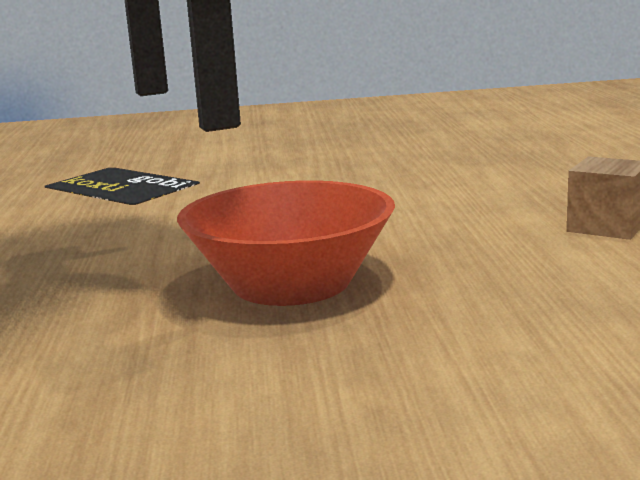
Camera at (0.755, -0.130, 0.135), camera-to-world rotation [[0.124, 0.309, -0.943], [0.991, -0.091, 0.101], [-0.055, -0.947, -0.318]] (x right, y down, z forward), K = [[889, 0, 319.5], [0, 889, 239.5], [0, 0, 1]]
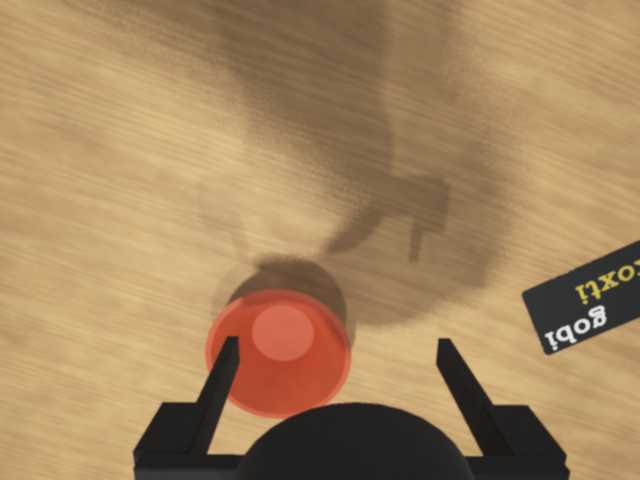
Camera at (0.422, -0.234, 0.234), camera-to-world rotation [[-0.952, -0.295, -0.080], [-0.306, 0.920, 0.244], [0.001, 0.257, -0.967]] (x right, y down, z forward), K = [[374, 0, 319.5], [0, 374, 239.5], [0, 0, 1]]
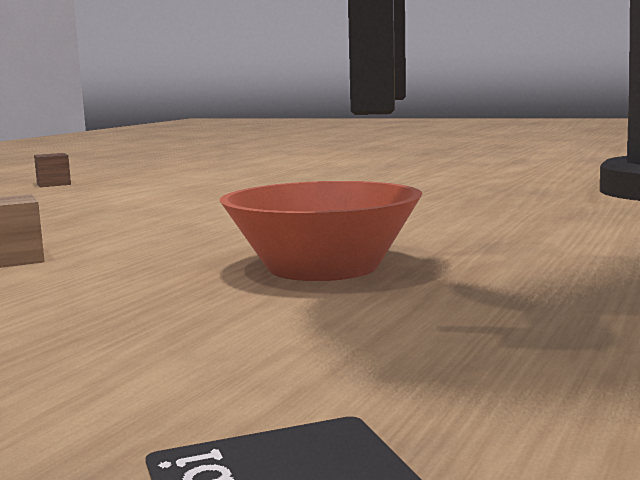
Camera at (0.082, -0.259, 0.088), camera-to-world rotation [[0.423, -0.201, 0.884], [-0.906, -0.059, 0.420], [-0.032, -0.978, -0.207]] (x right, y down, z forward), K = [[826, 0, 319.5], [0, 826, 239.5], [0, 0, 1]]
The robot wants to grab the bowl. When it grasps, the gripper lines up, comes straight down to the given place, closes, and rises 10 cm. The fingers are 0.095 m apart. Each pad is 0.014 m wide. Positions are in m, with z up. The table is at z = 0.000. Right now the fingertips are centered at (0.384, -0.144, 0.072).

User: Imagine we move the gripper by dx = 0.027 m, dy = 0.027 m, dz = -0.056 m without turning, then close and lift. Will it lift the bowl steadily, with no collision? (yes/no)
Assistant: yes
